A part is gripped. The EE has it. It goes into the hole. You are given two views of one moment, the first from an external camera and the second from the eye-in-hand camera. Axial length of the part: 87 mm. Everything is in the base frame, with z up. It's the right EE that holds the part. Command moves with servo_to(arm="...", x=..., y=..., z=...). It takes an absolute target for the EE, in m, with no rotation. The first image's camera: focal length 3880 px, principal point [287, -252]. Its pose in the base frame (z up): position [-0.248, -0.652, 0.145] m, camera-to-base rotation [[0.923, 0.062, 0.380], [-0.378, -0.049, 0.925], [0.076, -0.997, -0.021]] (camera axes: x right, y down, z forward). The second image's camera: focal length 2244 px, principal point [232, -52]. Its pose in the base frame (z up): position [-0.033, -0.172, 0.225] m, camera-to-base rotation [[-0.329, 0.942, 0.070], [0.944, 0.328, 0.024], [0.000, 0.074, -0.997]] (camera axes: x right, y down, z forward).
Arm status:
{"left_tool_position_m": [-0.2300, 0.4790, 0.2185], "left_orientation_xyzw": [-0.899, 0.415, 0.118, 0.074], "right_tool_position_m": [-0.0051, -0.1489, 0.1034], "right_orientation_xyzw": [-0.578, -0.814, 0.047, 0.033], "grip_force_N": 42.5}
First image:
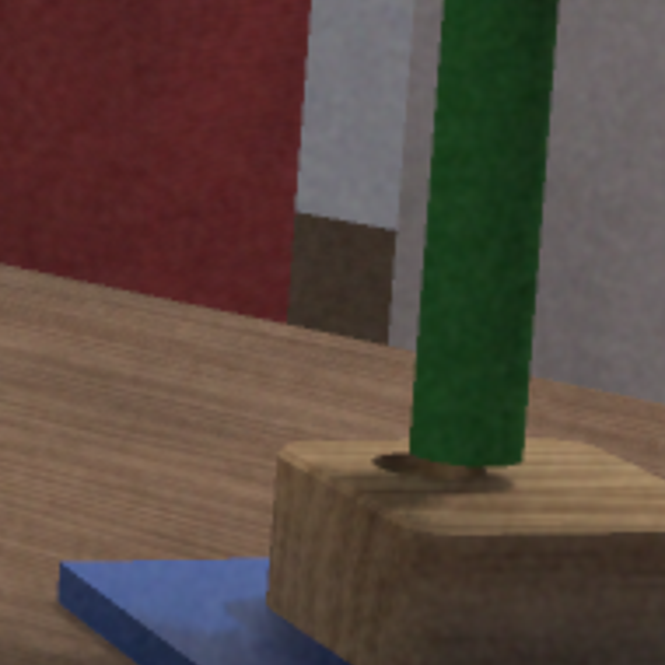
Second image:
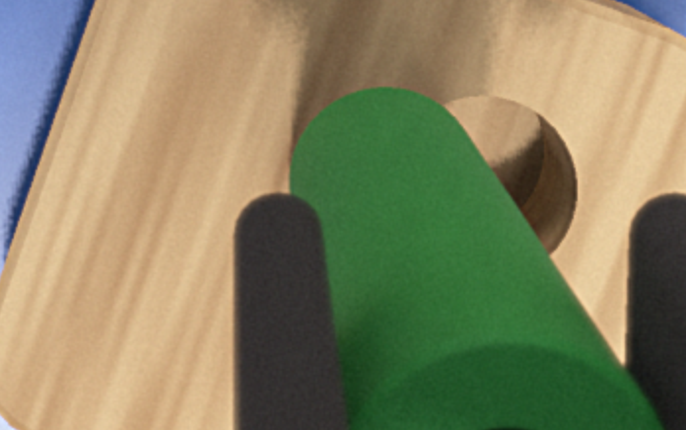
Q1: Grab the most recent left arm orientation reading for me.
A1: [-0.899, 0.415, 0.118, 0.074]
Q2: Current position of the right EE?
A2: [-0.0051, -0.1489, 0.1034]
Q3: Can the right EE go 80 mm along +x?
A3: servo_to(arm="right", x=0.0749, y=-0.1489, z=0.1034)
